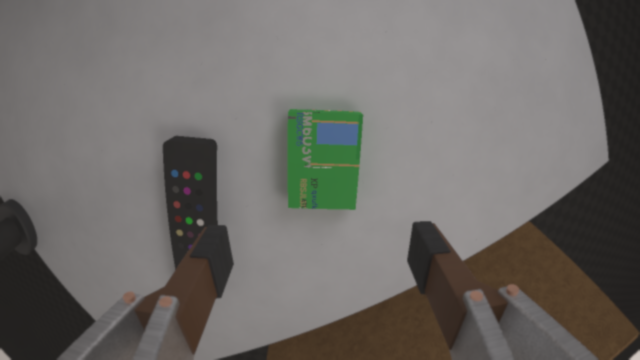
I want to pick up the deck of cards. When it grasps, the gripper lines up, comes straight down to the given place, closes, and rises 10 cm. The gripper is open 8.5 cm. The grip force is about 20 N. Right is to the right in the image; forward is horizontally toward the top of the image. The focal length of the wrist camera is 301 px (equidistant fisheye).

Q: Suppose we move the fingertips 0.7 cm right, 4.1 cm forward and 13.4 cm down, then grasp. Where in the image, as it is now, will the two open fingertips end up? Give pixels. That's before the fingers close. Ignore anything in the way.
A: (275, 113) and (376, 112)

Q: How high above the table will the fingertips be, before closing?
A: 1.0 cm

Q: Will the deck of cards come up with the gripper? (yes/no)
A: yes

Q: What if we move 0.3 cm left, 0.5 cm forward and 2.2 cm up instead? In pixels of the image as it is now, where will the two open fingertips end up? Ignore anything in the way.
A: (209, 263) and (417, 260)

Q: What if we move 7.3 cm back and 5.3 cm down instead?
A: (262, 286) and (376, 284)

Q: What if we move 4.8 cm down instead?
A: (250, 202) and (388, 200)

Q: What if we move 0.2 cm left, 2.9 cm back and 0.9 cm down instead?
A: (239, 280) and (393, 277)

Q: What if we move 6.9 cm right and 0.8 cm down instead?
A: (373, 237) and (515, 226)

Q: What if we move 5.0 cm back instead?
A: (245, 317) and (394, 315)

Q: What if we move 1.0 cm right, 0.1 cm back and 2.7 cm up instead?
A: (238, 286) and (447, 279)
